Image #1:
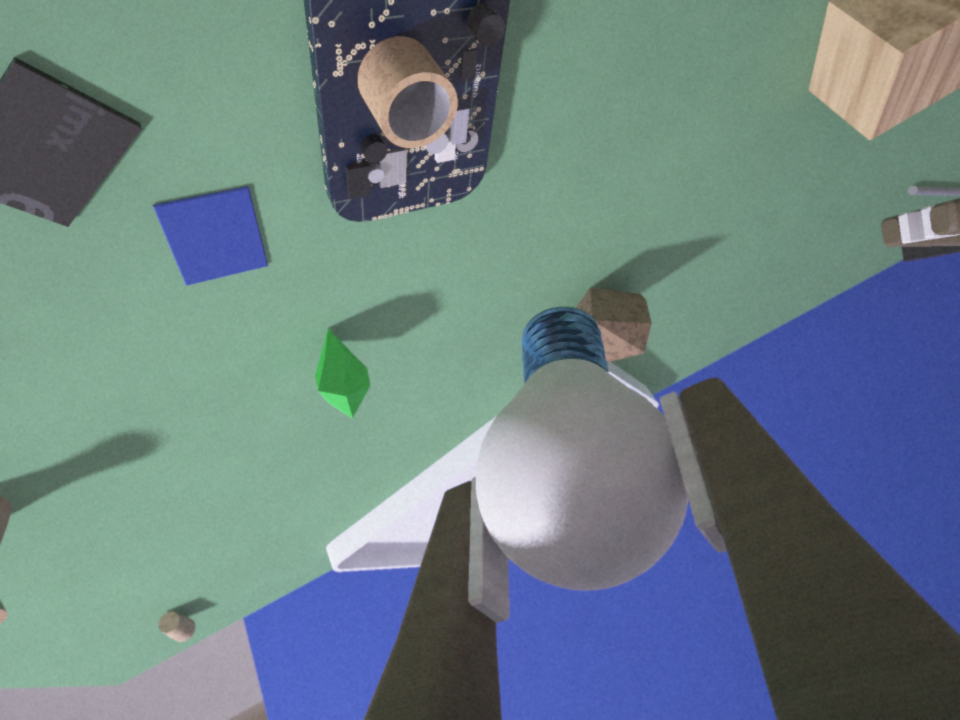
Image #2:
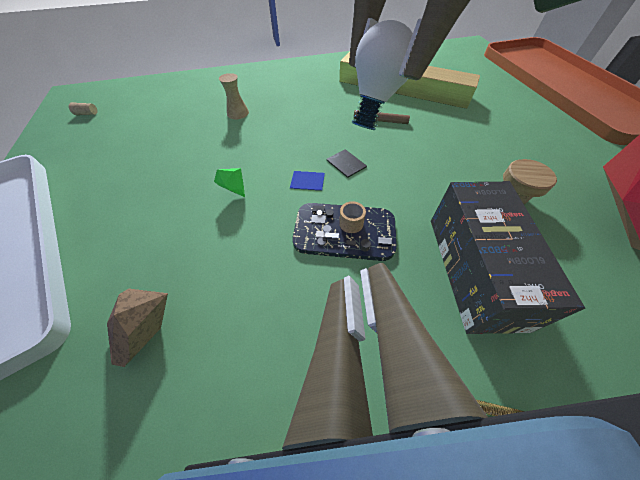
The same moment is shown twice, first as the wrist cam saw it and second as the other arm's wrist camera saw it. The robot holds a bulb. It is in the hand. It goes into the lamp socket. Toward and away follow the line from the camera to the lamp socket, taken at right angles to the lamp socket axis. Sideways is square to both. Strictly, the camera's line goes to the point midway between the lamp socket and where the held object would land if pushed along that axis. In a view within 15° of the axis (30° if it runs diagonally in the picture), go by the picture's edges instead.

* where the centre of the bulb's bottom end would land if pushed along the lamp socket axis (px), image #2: [352, 210]
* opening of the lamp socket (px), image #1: [419, 112]
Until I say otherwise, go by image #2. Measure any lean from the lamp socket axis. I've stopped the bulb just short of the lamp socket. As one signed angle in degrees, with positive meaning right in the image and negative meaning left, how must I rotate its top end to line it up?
-12°
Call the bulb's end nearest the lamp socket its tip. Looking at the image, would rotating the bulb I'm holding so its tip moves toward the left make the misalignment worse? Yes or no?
Yes
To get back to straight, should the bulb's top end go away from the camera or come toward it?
Toward
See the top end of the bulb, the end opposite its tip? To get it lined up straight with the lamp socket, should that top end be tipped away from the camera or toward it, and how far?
Toward the camera, 28 degrees.
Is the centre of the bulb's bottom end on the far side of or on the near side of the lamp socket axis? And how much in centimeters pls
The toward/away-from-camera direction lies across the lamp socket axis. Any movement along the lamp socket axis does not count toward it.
far side, 0.06 cm
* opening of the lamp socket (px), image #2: [353, 210]
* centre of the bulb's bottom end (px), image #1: [560, 336]
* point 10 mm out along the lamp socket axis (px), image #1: [436, 138]
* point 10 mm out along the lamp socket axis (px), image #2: [354, 201]
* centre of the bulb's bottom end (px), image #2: [363, 126]
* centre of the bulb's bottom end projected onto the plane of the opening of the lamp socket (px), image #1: [416, 114]
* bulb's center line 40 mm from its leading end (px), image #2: [393, 36]
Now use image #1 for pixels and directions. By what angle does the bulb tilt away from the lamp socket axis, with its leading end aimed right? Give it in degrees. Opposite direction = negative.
16
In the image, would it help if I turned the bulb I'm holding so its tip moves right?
No
